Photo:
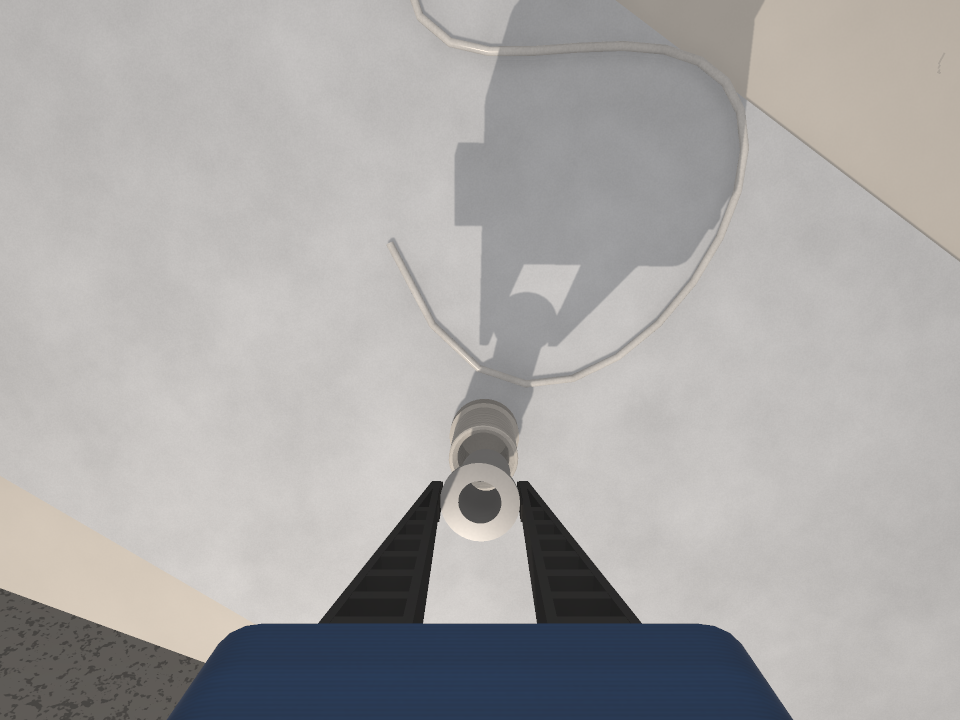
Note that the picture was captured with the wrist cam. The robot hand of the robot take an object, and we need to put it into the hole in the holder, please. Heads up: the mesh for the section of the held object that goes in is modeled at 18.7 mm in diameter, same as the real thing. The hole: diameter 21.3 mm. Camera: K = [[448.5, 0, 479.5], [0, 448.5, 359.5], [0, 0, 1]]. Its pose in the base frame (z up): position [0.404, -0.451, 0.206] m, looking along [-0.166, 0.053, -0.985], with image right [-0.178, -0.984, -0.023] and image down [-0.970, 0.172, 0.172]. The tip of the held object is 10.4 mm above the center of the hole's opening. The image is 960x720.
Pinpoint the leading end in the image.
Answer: (485, 473)
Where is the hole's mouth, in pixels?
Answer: (483, 459)
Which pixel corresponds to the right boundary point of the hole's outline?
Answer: (509, 460)
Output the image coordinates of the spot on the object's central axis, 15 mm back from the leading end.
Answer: (482, 486)
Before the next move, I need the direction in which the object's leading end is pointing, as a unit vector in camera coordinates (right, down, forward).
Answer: [0.08, -0.06, 1.00]
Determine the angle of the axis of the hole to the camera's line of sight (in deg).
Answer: 22
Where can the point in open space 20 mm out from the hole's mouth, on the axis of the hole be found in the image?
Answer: (482, 481)
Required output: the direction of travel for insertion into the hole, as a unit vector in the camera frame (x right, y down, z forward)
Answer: [0.02, -0.17, 0.98]
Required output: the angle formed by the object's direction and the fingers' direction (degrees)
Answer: 10
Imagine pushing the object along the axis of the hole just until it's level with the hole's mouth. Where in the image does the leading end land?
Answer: (485, 462)
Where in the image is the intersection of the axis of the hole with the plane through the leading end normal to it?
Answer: (483, 470)
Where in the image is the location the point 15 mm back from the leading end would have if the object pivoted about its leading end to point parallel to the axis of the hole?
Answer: (485, 491)
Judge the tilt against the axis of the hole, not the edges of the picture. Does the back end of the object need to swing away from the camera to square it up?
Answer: Yes
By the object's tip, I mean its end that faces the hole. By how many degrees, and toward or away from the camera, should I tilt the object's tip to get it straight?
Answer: 6 degrees, toward the camera.
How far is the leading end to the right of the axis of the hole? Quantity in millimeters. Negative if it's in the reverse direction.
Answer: 1.1
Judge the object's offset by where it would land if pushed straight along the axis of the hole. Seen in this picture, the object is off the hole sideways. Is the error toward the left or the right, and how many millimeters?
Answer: Toward the right, 1.1 mm
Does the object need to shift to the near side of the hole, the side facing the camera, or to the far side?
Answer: near
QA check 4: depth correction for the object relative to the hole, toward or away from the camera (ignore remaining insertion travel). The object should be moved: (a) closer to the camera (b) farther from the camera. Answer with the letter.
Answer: a
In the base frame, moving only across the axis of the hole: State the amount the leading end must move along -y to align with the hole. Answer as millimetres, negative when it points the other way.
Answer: -0.8
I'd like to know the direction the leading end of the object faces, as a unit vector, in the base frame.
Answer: [-0.12, -0.03, -0.99]
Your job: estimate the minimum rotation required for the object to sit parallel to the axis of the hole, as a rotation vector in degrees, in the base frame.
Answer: [2, -7, 0]
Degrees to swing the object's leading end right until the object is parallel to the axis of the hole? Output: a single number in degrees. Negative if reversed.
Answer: -3
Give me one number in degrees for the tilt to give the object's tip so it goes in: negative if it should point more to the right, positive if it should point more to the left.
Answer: +3°
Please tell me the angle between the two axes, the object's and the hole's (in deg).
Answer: 7
